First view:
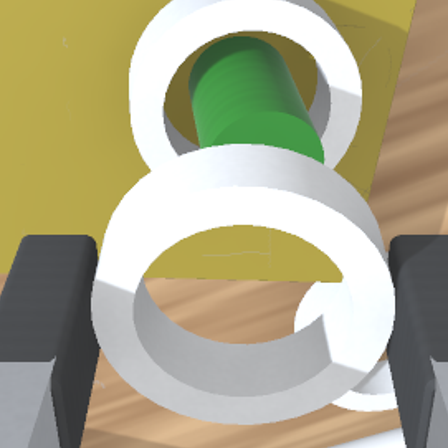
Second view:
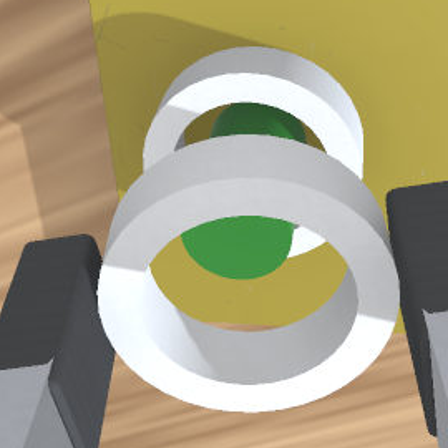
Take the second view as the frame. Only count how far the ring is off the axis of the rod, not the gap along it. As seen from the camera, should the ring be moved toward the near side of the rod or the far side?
far
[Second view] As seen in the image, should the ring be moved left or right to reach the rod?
Left
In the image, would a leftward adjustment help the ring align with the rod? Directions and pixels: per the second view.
Yes
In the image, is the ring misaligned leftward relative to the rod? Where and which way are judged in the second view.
No
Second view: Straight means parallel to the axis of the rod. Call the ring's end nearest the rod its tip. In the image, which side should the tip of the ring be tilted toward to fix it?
Right
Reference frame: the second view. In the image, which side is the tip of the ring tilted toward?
Left
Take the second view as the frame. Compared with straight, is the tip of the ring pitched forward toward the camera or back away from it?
The tip is pitched back away from the camera.
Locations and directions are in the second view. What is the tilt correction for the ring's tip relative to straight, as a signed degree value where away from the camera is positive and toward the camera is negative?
-3°
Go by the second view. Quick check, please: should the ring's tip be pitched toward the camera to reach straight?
Yes
